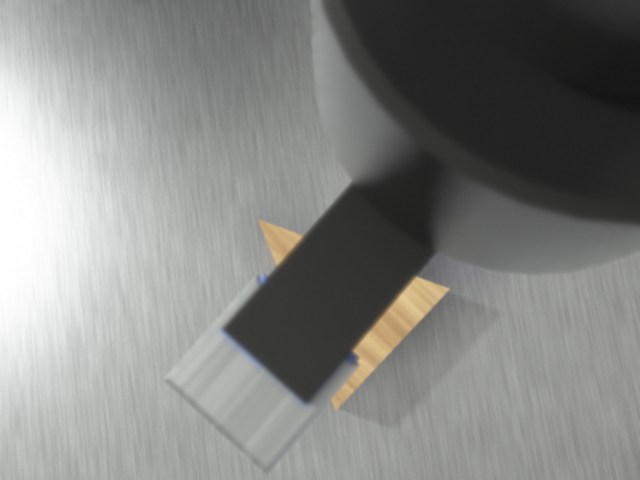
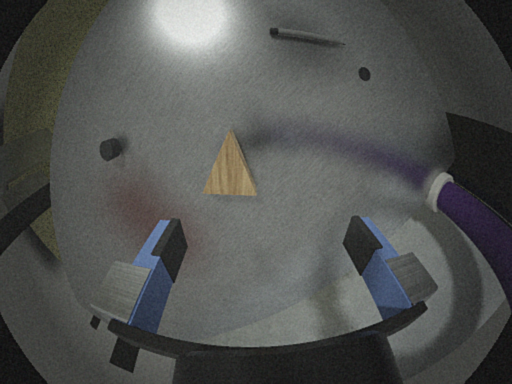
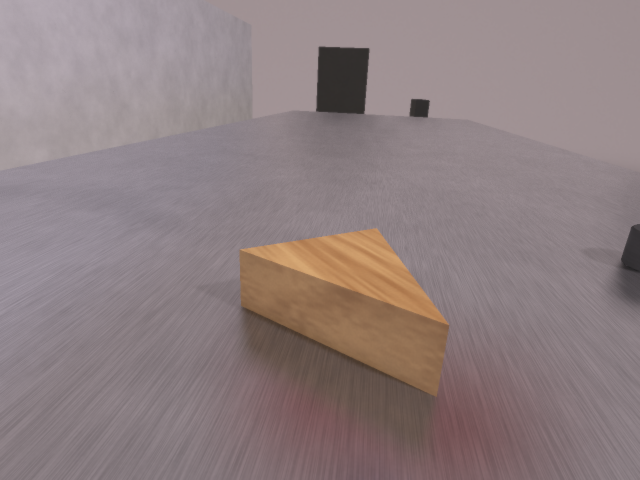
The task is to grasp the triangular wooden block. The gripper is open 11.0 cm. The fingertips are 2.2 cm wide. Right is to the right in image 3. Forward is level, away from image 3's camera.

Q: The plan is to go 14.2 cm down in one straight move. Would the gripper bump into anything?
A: Yes.
